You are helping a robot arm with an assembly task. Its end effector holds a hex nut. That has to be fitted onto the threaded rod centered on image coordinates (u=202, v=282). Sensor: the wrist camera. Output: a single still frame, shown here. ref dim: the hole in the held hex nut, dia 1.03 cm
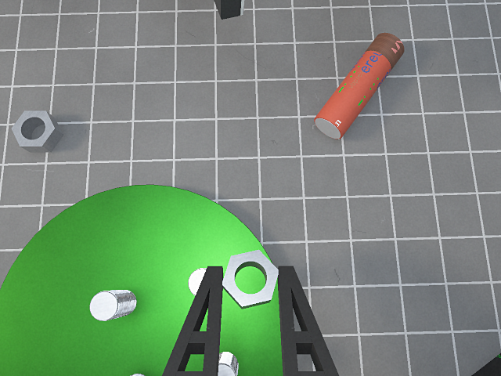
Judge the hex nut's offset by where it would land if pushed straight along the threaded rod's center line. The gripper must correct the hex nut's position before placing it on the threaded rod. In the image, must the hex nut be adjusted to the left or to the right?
To the left

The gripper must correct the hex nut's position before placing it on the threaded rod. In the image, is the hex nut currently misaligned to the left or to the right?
To the right

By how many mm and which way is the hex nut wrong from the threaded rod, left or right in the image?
16 mm right

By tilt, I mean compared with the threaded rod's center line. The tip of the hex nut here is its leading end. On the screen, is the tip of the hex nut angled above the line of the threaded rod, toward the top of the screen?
No
